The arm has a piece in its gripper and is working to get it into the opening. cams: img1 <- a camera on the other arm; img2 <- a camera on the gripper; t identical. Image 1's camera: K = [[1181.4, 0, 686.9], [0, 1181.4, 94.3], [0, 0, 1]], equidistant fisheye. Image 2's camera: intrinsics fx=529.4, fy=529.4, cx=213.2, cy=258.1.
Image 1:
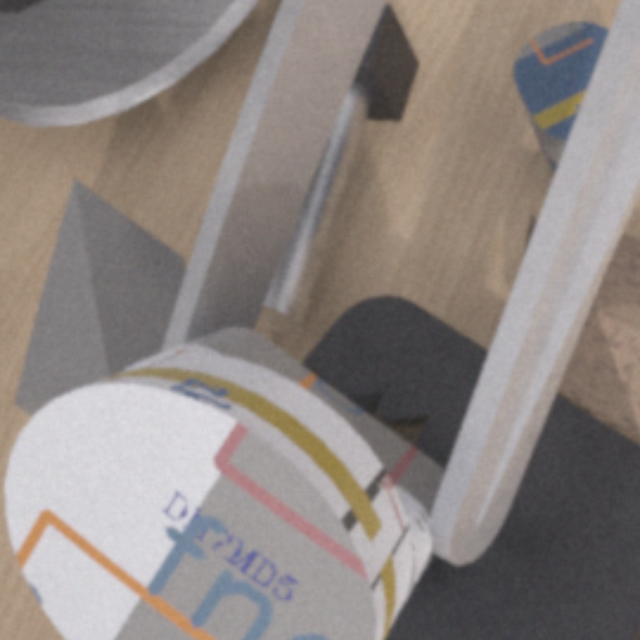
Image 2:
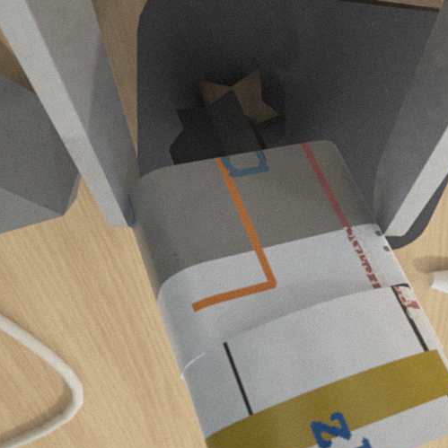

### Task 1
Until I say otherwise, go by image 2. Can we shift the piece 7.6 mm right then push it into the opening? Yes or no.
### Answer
No. Tilt the piece's rear end 24° left and 23° to the near side, pivoting on its tip. Turn it 3° counterclockwise, as seen from its rear end. Then make that move, and guide it straight in.
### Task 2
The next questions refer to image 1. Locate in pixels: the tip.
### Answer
(336, 427)
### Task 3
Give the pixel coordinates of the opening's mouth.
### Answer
(373, 455)
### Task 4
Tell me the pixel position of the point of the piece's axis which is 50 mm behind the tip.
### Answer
(270, 486)
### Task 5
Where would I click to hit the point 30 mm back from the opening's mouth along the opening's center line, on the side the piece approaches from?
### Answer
(320, 406)
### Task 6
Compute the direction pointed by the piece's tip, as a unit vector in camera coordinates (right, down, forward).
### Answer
[-0.06, 0.07, 1.00]
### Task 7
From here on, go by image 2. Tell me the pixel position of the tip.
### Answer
(208, 123)
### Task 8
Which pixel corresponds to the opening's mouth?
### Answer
(236, 114)
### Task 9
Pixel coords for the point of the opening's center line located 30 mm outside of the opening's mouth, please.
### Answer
(233, 171)
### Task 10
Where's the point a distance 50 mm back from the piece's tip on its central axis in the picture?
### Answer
(276, 280)
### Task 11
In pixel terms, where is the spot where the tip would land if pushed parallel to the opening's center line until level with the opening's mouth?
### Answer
(210, 112)
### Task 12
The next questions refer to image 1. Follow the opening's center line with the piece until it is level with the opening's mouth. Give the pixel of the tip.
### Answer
(347, 438)
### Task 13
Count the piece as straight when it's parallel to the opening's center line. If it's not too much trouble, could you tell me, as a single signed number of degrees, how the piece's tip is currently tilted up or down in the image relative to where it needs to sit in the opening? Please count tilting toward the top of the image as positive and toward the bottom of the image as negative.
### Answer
+31°
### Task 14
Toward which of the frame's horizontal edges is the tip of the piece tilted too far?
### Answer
Toward the top edge
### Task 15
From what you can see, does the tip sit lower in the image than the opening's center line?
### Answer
no
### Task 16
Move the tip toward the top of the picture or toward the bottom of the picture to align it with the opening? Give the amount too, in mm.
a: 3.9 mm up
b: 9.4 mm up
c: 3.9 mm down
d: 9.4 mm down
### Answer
c
